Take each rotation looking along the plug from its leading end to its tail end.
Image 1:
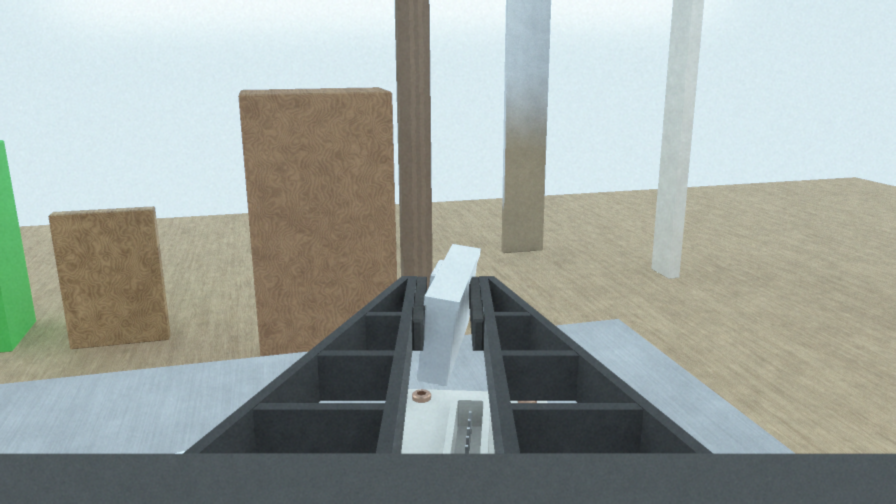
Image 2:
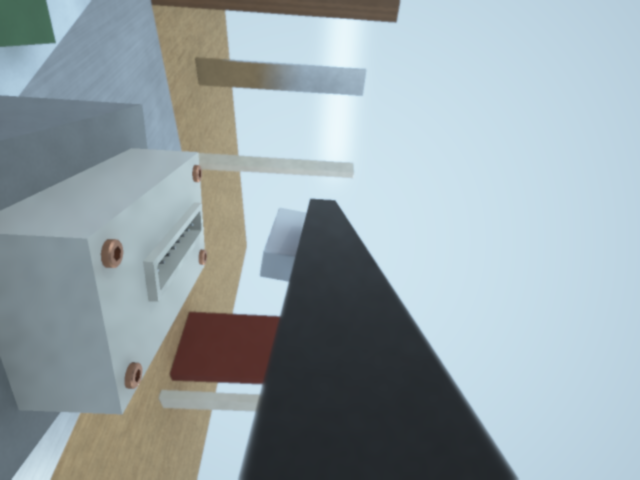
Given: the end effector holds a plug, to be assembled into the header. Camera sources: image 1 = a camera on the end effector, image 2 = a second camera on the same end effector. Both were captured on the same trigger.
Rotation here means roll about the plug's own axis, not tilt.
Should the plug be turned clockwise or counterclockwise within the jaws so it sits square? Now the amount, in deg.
Clockwise, 9°
